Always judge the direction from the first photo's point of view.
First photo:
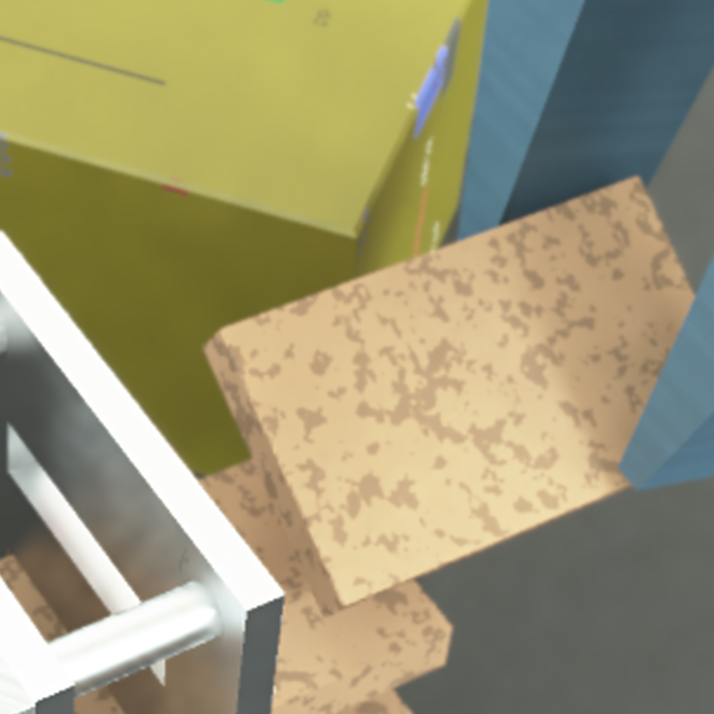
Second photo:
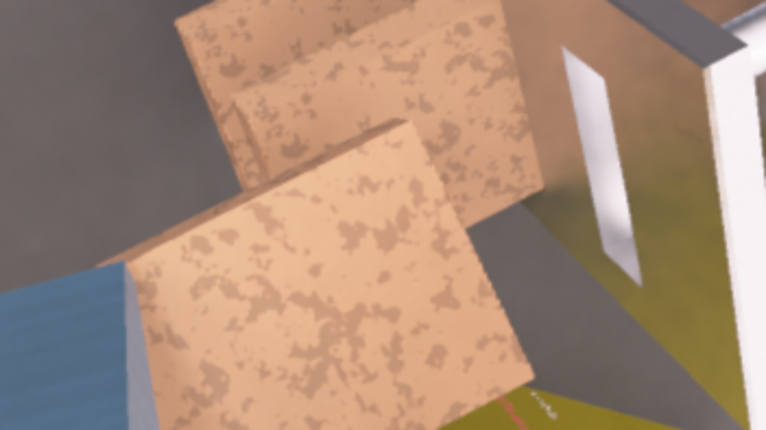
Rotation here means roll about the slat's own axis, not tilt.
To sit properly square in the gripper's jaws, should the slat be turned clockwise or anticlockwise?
anticlockwise
